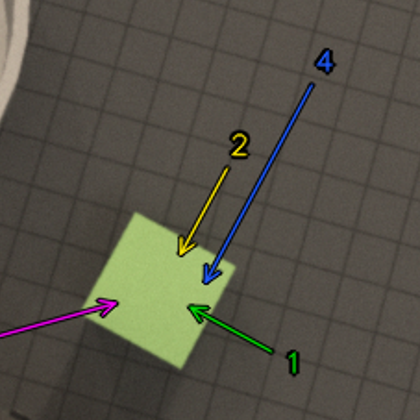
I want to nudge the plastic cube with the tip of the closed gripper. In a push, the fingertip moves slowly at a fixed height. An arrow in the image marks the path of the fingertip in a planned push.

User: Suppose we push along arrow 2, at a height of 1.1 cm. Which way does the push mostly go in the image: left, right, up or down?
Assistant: down

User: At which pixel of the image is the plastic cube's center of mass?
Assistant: (160, 290)

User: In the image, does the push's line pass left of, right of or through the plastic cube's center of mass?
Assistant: Through it

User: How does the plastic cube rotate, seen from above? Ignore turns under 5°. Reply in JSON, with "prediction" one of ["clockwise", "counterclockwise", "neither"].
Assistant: {"prediction": "neither"}
